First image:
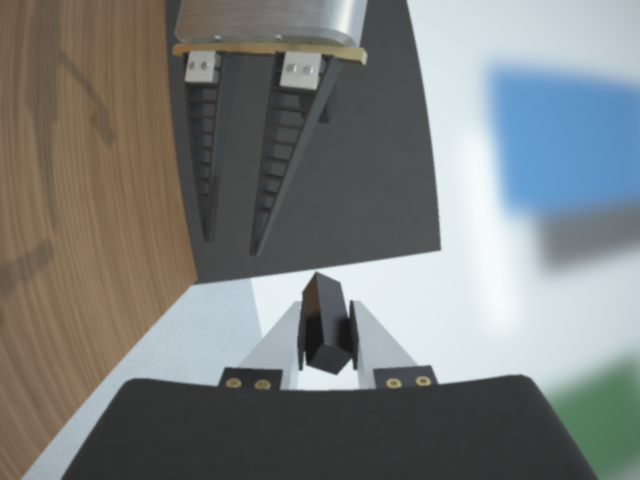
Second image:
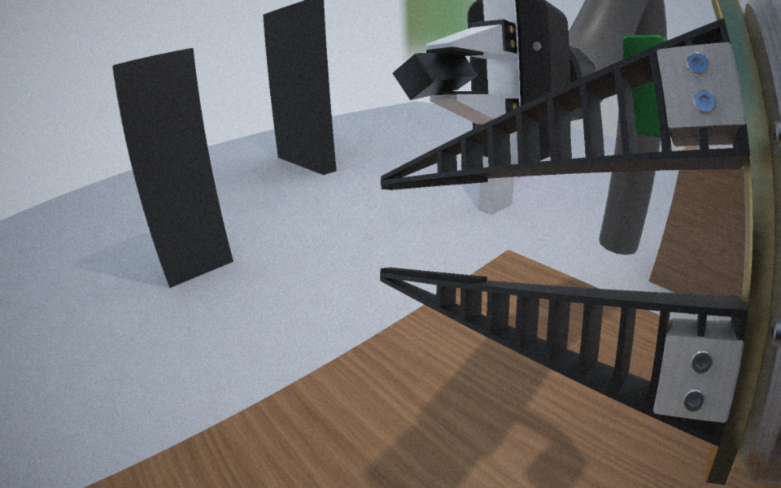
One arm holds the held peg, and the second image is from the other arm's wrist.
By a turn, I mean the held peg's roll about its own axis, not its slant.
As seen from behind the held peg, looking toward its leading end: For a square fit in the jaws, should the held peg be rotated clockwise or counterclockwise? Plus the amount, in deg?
31° counterclockwise
